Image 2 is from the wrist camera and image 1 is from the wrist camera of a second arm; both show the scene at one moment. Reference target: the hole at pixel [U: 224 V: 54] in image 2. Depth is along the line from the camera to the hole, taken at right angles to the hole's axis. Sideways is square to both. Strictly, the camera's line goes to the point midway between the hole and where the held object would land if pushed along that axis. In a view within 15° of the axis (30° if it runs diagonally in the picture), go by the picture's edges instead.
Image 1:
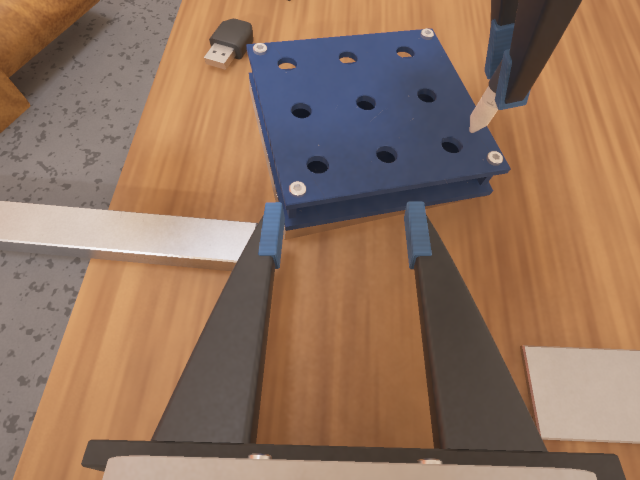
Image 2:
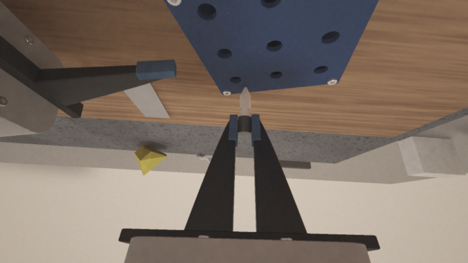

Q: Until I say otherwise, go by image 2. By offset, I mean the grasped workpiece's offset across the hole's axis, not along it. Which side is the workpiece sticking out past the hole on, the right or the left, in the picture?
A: right

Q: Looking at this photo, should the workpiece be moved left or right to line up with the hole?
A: It should be moved left.

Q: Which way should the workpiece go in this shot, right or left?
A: It should go left.

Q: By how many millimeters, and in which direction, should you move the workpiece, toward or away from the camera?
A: 38 mm toward the camera

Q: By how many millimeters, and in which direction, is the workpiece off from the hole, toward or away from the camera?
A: 38 mm away from the camera
